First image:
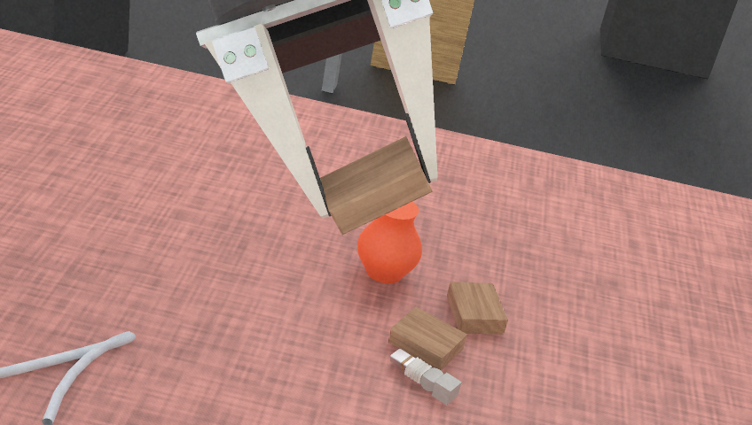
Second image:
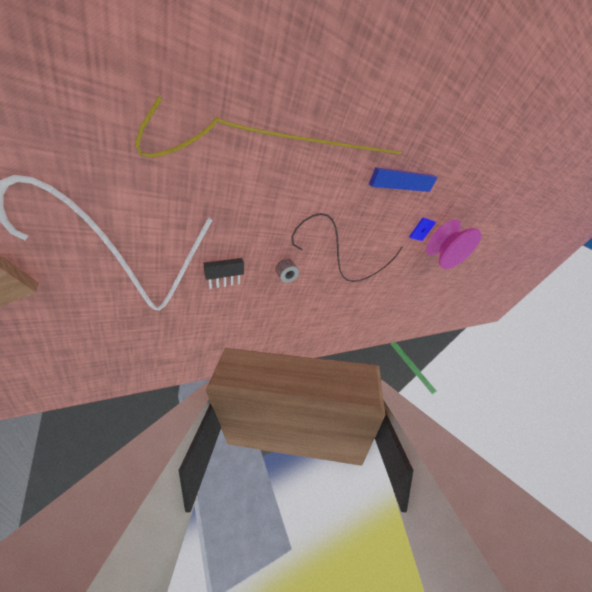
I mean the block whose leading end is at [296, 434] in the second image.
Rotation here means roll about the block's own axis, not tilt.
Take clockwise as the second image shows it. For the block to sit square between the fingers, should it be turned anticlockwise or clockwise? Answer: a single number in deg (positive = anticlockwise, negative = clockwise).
8.1
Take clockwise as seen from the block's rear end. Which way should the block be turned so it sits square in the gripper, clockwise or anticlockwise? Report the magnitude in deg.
8.1° anticlockwise
